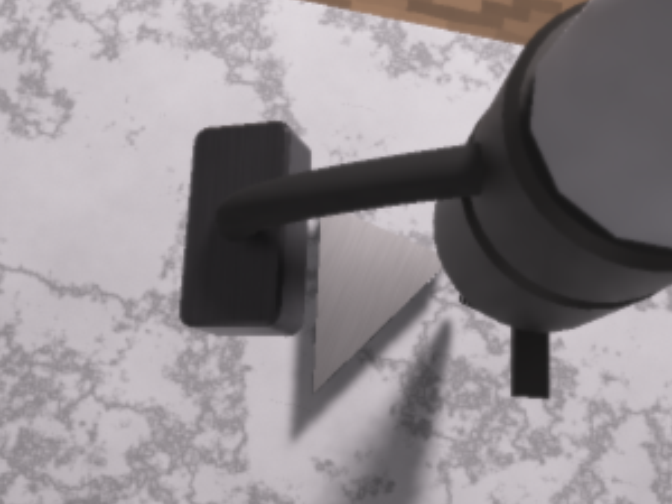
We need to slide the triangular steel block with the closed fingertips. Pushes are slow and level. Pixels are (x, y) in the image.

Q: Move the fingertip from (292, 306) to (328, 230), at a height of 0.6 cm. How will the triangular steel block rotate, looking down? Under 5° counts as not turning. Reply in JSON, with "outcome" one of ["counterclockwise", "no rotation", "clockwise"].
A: {"outcome": "clockwise"}
